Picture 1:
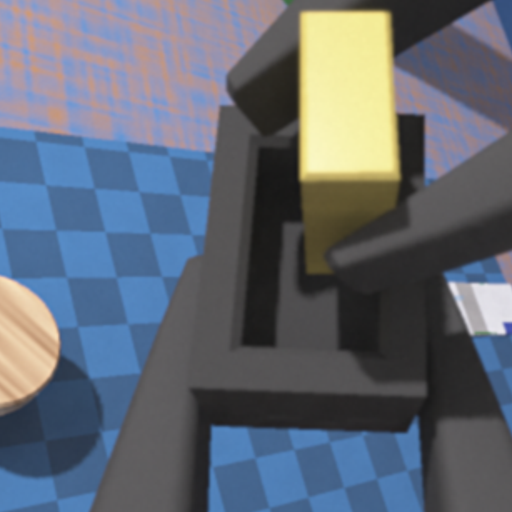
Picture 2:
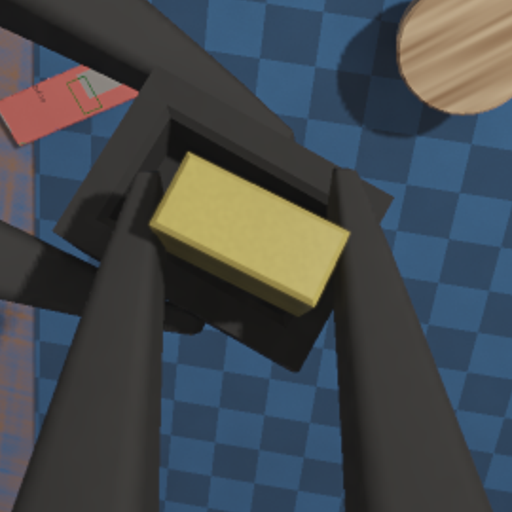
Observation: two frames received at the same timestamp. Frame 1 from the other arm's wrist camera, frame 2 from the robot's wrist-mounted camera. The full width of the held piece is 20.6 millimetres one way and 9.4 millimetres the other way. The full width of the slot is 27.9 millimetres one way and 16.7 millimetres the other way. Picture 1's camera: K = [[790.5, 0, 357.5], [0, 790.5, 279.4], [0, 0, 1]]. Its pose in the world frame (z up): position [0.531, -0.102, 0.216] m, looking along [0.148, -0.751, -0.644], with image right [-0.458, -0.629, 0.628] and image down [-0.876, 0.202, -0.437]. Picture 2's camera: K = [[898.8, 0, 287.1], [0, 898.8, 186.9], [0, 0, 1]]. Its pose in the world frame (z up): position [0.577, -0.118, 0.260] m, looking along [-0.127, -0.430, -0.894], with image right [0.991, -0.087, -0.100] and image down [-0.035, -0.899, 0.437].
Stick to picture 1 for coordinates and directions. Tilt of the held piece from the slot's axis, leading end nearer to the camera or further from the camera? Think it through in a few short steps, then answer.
If it were straight, the held piece would be seen about 28° from end-on
It's seen about 29° from end-on
Its back end leans 29 - 28 = 1° further from the camera, so its leading end points nearer to the camera
Answer: nearer

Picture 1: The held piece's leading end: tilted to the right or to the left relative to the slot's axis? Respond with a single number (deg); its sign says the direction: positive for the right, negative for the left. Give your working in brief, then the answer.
Leading end at (343, 201)
20 mm back along its center line: (347, 106)
If it were straight, that would be at (348, 111)
The difference has a component of 0.9 px to the left
At about 9.64 px/mm, that's 0.9 / 9.64 = 0.1 mm
Its back end leans asin(0.1 / 20) = 0° that way
Answer: 0

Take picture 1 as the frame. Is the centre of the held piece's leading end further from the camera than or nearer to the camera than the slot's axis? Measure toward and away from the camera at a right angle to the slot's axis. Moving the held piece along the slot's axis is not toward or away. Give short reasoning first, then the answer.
Leading end at (343, 201), slot at (315, 240)
Gap along the axis ≈ 0.9 mm
Pushed straight in, it lands at (343, 204)
Its miss has a component of 36.3 px further from the camera
Scale that way ≈ 7.1 px/mm
Offset = 36.3 / 7.1 = 5.1 mm
Answer: further

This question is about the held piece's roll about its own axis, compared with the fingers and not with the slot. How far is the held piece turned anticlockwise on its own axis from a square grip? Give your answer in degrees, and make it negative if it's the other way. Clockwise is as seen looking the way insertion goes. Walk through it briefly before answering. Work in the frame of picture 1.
Across its leading end, its midline runs from (311, 201) to (376, 200)
Square in the fingers, that would run from (315, 214) to (371, 188)
So it's rolled about 27° clockwise
Answer: -27

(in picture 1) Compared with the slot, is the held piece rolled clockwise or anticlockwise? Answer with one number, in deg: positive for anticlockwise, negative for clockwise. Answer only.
3

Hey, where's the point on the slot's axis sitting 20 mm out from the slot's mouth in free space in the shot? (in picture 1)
(313, 158)

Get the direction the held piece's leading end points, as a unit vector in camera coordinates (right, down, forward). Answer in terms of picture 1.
[-0.03, 0.40, 0.92]

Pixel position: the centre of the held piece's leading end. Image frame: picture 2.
(245, 252)

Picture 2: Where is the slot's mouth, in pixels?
(225, 213)

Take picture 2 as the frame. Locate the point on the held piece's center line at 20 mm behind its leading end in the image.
(249, 231)

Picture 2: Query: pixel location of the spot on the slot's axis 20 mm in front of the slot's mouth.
(220, 184)

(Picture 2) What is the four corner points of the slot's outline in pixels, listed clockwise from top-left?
(169, 115), (341, 211), (283, 316), (107, 216)

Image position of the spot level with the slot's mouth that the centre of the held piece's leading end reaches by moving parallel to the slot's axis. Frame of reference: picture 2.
(245, 253)
